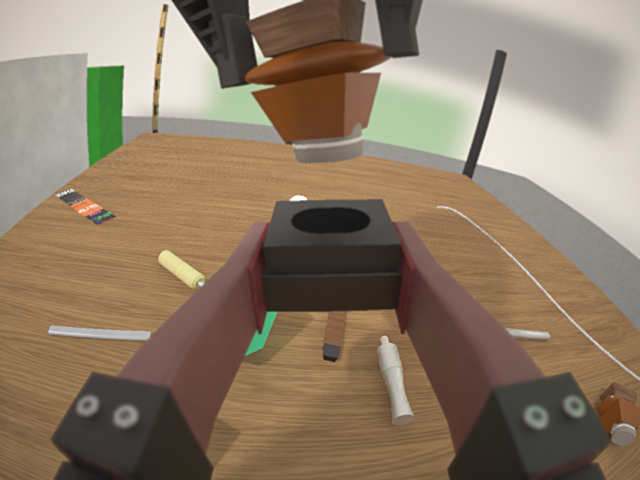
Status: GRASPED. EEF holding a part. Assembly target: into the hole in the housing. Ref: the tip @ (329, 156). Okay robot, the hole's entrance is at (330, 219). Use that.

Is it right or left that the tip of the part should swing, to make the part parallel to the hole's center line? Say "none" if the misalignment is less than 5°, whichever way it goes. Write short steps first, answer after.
Tip at (329, 156)
50 mm back along its center line: (306, 18)
If it were straight, that would be at (327, 14)
The difference has a component of 21.5 px left
At about 3.05 px/mm, that's 21.5 / 3.05 = 7.0 mm
Its back end leans asin(7.0 / 50) = 8° that way, so its tip points right
Final answer: left

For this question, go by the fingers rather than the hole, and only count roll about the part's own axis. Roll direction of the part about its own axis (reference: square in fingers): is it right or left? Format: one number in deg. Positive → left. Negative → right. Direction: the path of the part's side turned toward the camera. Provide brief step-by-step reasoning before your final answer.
Across its tip, its midline runs from (302, 157) to (360, 155)
Square in the fingers, that would run from (300, 158) to (362, 154)
So it's rolled about 8° left
Final answer: 8

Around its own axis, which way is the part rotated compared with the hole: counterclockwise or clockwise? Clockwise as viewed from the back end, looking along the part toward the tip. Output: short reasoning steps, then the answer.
Across its tip, its midline runs from (302, 157) to (360, 155)
Matched to the hole, that would run from (296, 161) to (363, 152)
So it's rolled about 30° clockwise
Final answer: clockwise

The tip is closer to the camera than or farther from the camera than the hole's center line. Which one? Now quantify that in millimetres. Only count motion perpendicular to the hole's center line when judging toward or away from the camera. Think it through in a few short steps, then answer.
Tip at (329, 156), hole at (330, 219)
Gap along the axis ≈ 15.5 mm
Pushed straight in, it lands at (330, 196)
Its miss has a component of 22.5 px farther from the camera
Scale that way ≈ 1.2 px/mm
Offset = 22.5 / 1.2 = 18.8 mm
Final answer: 18.8 mm farther

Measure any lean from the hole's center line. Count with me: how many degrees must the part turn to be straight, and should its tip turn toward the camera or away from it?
4 degrees, away from the camera.

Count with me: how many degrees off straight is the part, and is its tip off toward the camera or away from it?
4 degrees, toward the camera.

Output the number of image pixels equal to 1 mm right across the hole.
3.1

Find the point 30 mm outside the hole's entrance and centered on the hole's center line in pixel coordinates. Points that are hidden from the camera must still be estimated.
(330, 126)

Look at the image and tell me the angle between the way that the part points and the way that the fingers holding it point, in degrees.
0

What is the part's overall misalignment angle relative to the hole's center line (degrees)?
9

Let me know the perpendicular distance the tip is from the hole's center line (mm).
18.8
